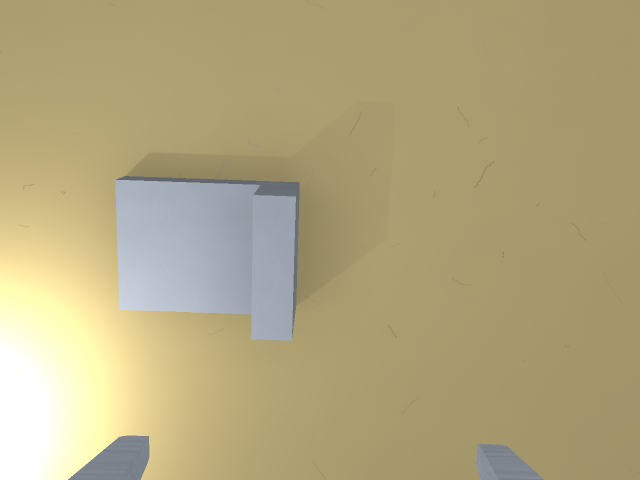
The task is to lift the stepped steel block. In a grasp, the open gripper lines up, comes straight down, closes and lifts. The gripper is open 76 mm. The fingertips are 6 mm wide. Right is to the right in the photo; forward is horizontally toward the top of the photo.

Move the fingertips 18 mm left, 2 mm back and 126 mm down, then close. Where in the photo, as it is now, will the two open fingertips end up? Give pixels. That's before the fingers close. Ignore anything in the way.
(184, 294) and (363, 298)

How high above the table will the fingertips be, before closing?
33 mm

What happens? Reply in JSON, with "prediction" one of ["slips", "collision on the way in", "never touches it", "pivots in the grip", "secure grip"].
{"prediction": "secure grip"}
